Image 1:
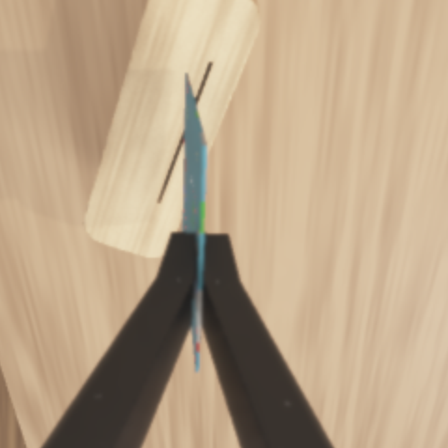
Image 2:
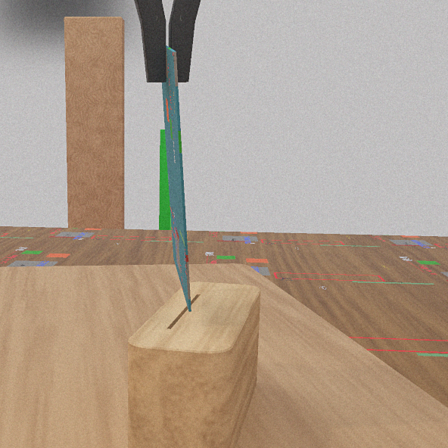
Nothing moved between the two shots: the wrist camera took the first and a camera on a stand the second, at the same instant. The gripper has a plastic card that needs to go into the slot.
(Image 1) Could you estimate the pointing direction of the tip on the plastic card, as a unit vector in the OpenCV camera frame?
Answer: [-0.09, -0.50, 0.86]
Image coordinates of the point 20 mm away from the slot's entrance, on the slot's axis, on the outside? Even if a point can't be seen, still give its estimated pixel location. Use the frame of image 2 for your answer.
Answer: (186, 258)
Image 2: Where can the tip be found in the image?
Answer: (181, 283)
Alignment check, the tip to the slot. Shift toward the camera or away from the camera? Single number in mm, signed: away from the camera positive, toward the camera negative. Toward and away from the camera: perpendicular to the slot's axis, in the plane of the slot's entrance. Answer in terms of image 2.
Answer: -2.5
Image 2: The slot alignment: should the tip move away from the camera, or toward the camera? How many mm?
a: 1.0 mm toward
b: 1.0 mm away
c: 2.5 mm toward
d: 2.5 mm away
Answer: c
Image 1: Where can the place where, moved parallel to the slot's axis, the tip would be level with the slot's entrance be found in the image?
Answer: (186, 145)
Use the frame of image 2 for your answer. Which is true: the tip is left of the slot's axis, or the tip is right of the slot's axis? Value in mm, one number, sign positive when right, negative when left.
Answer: -1.6
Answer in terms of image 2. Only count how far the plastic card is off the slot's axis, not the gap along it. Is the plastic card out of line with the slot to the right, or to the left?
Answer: left
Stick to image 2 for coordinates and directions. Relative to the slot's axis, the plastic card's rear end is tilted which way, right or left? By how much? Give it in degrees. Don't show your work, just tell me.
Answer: 4 degrees left
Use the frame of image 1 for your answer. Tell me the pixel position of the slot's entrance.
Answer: (182, 137)
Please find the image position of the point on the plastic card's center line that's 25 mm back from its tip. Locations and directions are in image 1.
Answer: (188, 181)
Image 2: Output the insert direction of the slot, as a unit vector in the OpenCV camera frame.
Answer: [-0.01, 0.97, 0.22]
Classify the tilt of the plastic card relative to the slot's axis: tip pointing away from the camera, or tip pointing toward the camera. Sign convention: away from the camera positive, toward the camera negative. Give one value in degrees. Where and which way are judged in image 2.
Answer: 10
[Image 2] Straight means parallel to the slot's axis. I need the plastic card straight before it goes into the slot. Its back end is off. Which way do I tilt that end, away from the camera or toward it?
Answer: Away from the camera.
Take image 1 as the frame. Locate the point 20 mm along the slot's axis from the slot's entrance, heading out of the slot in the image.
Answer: (179, 163)
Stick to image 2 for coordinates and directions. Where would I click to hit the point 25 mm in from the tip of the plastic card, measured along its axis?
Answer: (177, 220)
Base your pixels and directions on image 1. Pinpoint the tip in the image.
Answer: (184, 157)
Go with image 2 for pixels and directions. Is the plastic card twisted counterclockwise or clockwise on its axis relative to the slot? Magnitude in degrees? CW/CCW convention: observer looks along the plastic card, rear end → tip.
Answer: 18 degrees counterclockwise
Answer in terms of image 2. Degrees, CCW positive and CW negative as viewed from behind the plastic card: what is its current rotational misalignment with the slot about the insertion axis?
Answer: 18°
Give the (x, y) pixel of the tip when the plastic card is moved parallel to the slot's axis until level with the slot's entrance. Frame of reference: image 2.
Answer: (181, 308)
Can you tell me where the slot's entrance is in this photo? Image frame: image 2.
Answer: (185, 309)
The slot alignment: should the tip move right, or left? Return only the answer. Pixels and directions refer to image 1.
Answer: left
